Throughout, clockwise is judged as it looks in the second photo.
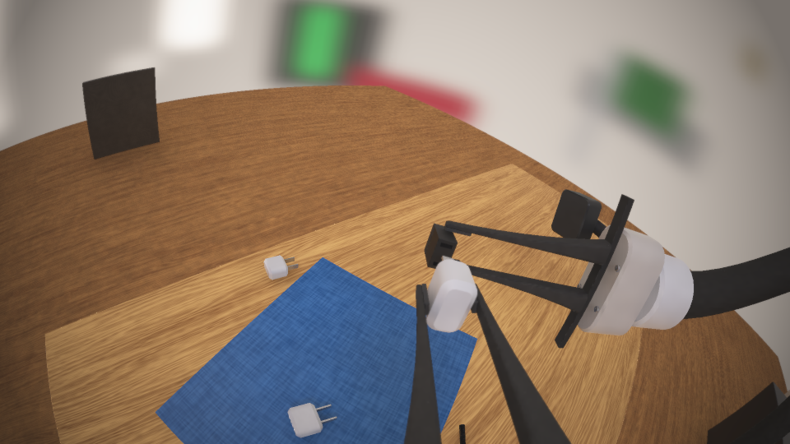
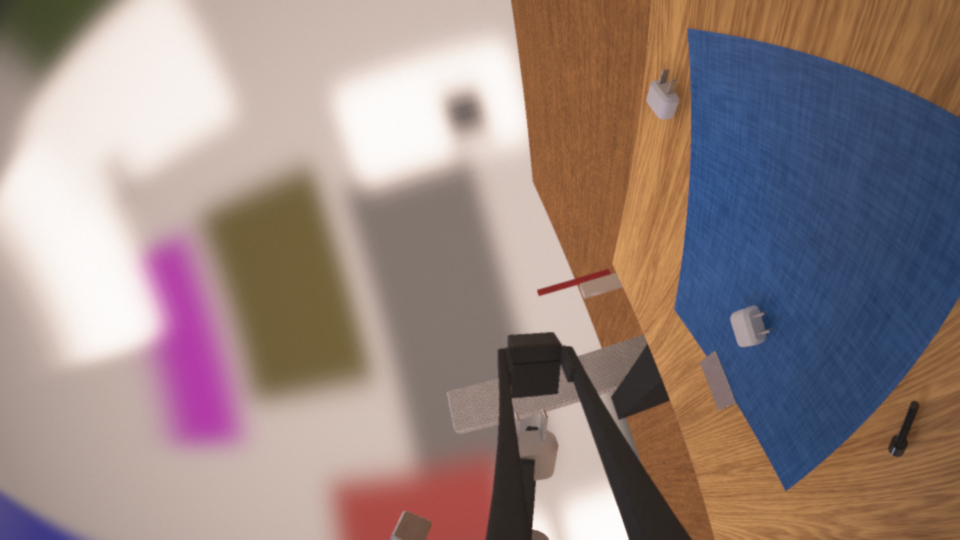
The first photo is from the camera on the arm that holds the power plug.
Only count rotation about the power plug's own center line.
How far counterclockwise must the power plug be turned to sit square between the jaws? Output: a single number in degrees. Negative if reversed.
-17

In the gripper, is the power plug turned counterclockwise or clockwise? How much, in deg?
17 deg counterclockwise

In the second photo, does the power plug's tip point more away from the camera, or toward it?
Toward
